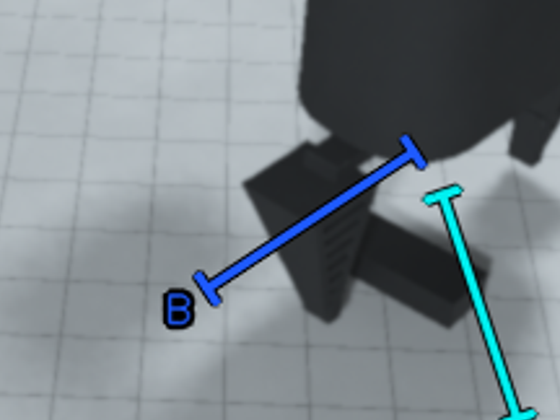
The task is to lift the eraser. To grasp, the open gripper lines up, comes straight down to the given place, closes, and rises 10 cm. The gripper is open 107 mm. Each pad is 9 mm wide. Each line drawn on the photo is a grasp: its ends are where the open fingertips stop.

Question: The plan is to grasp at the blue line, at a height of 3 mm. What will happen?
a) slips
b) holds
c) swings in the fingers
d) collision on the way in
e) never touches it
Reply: e
